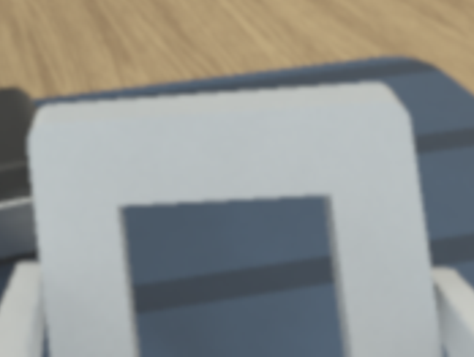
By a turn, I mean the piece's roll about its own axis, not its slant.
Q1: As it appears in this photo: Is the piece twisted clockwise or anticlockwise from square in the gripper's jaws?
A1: anticlockwise
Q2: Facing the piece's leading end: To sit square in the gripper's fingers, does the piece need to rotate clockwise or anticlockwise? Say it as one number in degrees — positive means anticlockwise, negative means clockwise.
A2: 4
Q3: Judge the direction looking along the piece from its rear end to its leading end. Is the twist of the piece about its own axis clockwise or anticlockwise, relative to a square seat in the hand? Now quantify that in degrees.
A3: anticlockwise, 4 degrees
